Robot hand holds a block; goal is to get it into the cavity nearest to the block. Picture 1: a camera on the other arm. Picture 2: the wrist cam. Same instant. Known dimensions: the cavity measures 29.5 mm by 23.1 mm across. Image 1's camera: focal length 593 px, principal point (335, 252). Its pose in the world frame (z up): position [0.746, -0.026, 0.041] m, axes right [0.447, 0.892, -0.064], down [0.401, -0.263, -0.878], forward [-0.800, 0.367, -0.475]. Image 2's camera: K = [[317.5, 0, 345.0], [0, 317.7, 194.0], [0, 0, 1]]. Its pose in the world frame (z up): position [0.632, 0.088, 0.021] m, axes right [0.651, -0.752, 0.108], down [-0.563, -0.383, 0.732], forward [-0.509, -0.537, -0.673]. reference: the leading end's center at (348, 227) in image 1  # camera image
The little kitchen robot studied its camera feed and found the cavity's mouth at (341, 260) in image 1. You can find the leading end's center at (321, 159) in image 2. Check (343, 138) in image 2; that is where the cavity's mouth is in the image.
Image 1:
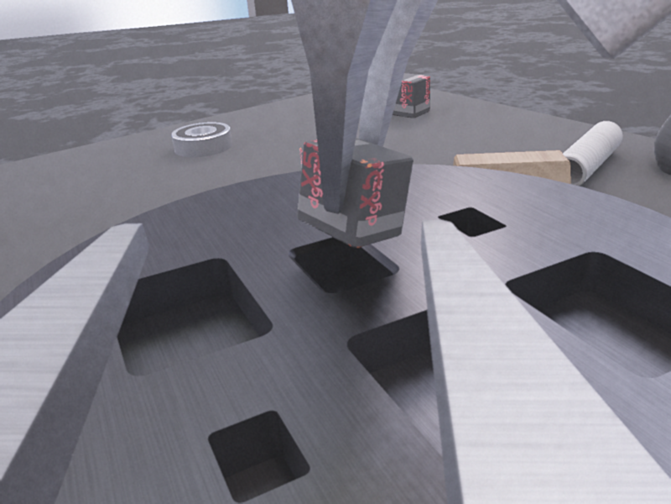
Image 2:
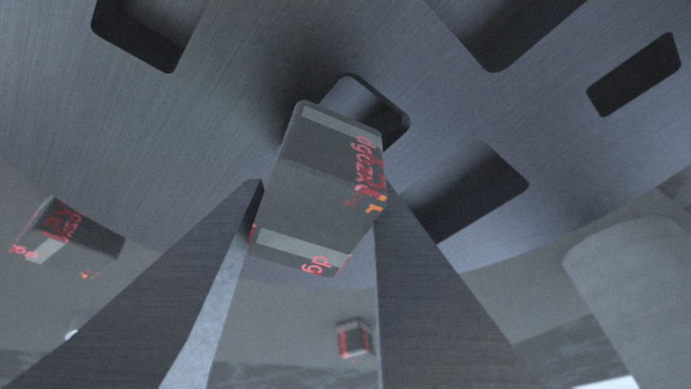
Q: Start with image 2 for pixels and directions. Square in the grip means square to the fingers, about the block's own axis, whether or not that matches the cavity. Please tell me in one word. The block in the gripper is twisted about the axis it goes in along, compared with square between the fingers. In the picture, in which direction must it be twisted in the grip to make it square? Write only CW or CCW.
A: CCW
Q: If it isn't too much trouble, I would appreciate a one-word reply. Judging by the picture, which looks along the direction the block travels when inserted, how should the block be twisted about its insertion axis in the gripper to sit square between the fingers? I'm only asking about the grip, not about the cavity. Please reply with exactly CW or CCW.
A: CCW
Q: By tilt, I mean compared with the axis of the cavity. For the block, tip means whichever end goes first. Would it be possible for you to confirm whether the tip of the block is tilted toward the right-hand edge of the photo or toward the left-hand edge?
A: It is tilted toward the right-hand edge.
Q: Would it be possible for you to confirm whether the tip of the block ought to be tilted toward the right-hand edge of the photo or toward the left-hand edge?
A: It ought to be tilted toward the left-hand edge.
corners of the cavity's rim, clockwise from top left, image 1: (291, 251), (351, 234), (396, 270), (329, 291)
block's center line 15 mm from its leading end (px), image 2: (315, 195)
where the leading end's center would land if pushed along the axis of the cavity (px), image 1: (350, 251)
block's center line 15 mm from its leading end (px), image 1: (354, 182)
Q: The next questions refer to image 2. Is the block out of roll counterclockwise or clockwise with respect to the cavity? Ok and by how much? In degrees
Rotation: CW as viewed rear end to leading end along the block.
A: 17° counterclockwise
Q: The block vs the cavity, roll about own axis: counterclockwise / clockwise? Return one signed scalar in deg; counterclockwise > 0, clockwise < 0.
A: +17
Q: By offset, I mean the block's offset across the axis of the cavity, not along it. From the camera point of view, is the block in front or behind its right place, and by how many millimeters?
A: In front, 0.7 mm
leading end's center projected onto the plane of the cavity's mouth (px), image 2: (320, 139)
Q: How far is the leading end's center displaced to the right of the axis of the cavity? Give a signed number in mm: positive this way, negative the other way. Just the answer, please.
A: -6.7
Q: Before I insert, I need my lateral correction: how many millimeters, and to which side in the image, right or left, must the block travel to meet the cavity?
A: 6.7 mm, right
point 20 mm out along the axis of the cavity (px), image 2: (351, 188)
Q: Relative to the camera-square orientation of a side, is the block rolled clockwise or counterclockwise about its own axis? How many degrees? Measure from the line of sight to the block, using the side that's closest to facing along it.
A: 13° clockwise
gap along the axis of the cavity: 8.9 mm
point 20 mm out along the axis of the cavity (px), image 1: (337, 203)
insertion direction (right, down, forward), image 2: [-0.11, -0.73, 0.67]
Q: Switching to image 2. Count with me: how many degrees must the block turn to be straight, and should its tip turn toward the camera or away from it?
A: 8 degrees, toward the camera.
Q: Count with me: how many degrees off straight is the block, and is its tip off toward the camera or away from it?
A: 8 degrees, away from the camera.
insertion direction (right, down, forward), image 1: [0.06, 0.88, 0.47]
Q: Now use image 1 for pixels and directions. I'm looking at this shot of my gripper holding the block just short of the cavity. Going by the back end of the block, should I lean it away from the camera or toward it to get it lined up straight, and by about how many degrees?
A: Toward the camera, 5°
